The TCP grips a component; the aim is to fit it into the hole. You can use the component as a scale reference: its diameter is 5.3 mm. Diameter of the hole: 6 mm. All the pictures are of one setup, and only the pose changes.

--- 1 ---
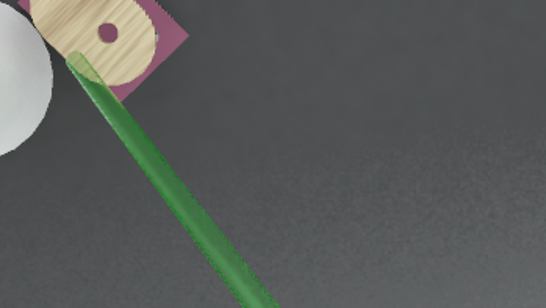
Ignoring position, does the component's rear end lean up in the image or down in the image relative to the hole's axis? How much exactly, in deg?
18° down
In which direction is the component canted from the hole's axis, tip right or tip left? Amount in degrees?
23° left
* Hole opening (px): (107, 33)
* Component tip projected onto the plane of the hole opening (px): (77, 58)

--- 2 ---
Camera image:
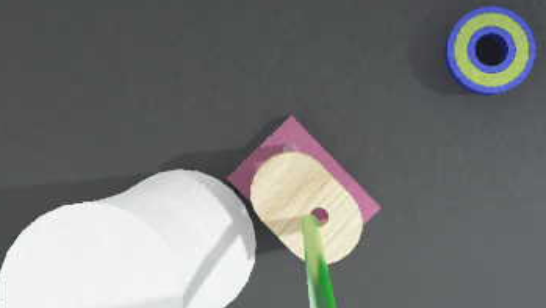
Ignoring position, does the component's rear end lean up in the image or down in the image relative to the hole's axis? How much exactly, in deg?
0°
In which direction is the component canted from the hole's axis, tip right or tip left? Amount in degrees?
0°
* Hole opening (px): (319, 216)
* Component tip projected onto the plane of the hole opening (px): (309, 222)

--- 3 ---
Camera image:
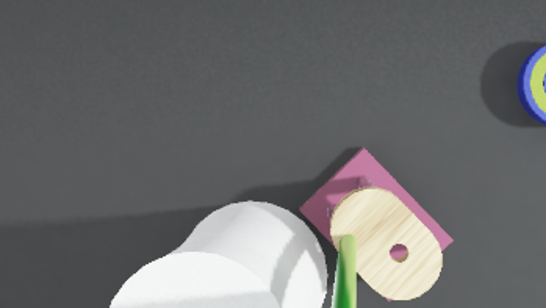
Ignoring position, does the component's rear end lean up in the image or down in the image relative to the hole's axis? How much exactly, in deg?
3° up
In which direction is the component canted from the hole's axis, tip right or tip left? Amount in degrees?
5° right
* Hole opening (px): (399, 253)
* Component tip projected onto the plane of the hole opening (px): (348, 242)

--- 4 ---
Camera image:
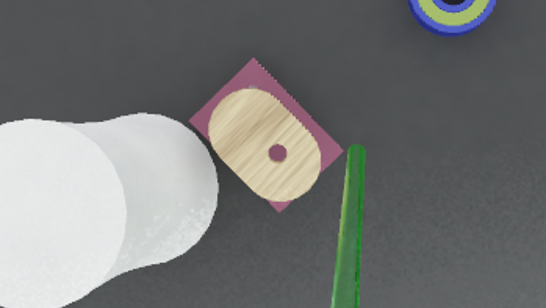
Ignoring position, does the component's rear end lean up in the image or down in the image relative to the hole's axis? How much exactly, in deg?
9° down
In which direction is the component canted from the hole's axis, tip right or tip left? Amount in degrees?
6° right
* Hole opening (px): (277, 153)
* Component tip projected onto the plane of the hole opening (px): (355, 151)

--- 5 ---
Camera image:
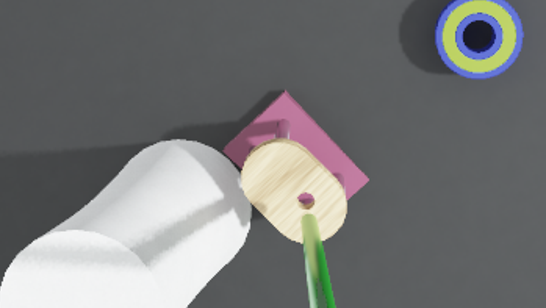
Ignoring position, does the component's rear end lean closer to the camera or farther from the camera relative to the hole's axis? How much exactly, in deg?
10° closer
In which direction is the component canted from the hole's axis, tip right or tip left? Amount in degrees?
2° left
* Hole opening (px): (305, 201)
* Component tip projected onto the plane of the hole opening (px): (309, 201)

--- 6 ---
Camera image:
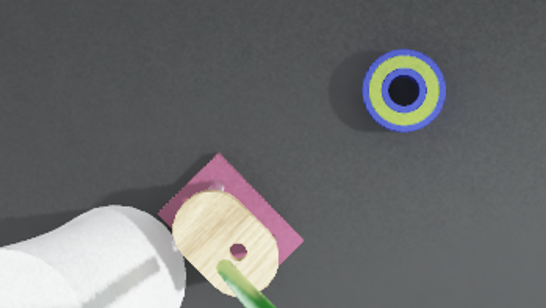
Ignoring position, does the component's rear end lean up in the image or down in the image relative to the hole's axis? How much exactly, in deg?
5° up
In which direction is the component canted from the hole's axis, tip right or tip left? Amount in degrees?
10° left
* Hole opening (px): (237, 252)
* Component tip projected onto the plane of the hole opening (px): (228, 253)

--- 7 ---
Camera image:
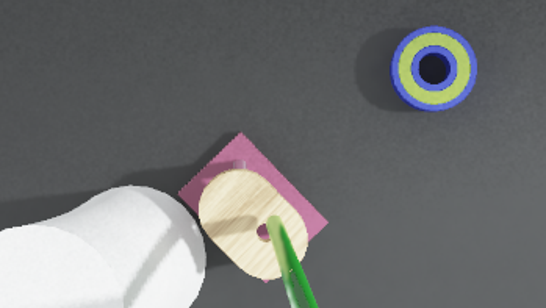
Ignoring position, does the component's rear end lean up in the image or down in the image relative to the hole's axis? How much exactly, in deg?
0°
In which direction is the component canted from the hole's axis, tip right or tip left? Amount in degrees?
3° left
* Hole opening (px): (265, 232)
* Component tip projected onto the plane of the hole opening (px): (273, 218)

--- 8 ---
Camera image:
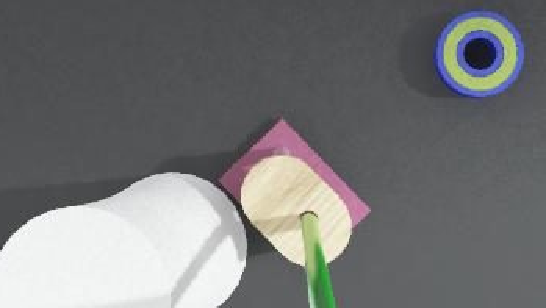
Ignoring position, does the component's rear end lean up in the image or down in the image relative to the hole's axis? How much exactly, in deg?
0°
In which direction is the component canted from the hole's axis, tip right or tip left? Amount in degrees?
0°
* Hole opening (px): (308, 219)
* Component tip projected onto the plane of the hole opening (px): (308, 219)
